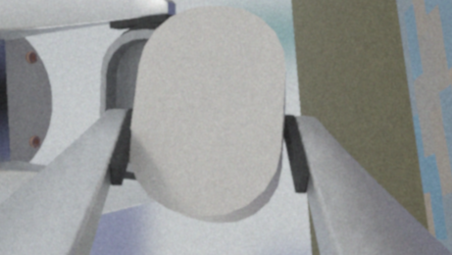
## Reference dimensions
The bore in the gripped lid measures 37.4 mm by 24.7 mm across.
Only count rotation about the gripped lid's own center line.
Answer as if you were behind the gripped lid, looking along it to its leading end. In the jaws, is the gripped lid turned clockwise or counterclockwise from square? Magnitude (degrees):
3° clockwise

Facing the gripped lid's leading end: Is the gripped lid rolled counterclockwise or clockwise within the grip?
counterclockwise

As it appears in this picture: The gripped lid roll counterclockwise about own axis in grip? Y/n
no

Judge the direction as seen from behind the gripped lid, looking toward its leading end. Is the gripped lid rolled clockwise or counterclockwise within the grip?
clockwise

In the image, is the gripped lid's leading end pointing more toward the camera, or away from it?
away
